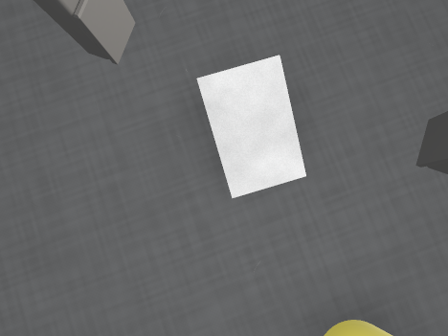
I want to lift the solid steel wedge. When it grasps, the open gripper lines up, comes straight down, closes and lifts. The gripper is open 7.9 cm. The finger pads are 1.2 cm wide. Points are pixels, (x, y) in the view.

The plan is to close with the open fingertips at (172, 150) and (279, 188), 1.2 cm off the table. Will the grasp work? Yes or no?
No
